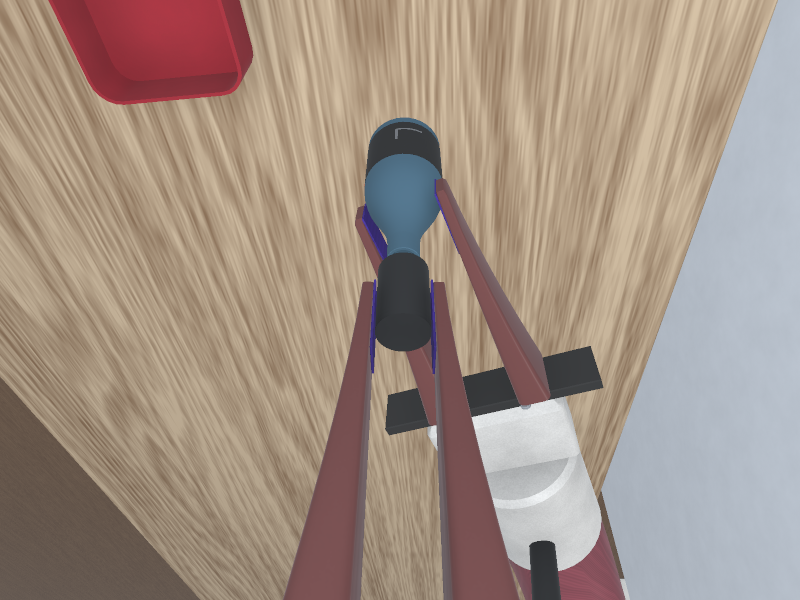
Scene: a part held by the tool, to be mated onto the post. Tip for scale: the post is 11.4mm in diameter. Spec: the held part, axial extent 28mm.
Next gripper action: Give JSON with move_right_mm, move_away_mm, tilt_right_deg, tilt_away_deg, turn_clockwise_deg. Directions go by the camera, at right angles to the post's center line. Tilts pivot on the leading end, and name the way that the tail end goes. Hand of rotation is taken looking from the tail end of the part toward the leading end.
{"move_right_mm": 0.0, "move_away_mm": 0.0, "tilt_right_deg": 0, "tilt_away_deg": 0, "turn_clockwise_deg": 0}
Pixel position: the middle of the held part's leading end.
(403, 271)
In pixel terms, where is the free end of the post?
(403, 260)
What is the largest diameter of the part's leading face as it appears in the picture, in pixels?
51
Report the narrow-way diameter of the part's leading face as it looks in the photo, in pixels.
38
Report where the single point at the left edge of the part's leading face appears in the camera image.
(378, 271)
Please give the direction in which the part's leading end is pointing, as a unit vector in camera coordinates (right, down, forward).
[0.00, -0.70, 0.72]
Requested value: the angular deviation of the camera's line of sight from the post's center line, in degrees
40
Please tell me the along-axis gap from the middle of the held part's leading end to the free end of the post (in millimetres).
5.6
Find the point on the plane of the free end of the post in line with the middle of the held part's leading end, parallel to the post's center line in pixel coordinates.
(403, 260)
